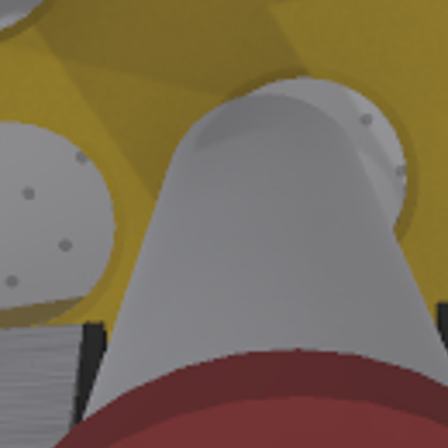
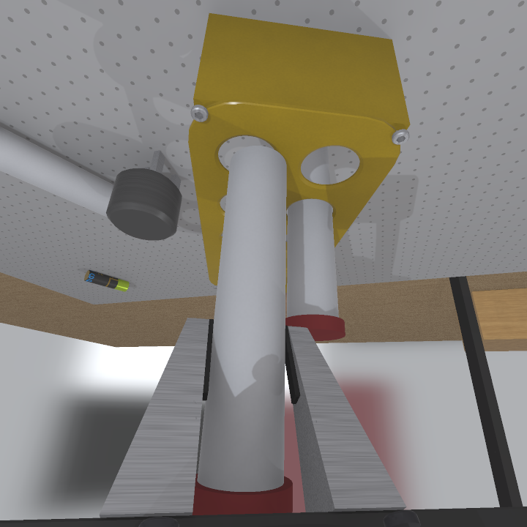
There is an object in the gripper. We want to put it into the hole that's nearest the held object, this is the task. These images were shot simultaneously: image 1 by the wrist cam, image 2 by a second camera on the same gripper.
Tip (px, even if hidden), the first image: (266, 191)
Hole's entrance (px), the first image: (304, 182)
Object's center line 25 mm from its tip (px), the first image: (268, 240)
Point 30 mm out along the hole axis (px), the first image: (315, 240)
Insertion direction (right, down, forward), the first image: [-0.06, -0.08, 0.99]
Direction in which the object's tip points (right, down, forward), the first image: [-0.06, -0.08, 0.99]
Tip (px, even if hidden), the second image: (258, 164)
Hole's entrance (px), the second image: (247, 160)
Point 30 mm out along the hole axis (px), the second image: (242, 225)
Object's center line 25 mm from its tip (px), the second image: (255, 218)
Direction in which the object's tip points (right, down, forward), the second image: [0.04, -0.91, 0.40]
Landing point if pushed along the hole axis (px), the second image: (258, 161)
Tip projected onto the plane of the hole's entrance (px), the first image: (265, 189)

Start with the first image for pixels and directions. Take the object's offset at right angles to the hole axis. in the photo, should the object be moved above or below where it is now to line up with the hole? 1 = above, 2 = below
1
